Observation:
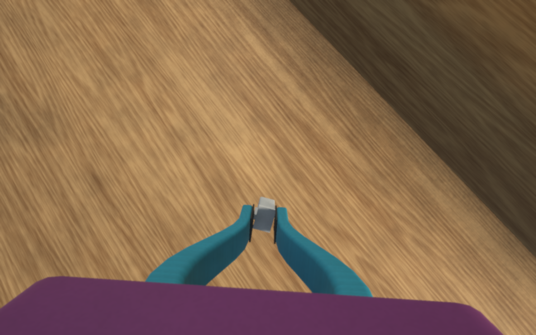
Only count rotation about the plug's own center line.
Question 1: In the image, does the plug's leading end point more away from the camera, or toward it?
Away
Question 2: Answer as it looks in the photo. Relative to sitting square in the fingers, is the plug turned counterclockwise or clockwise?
Clockwise
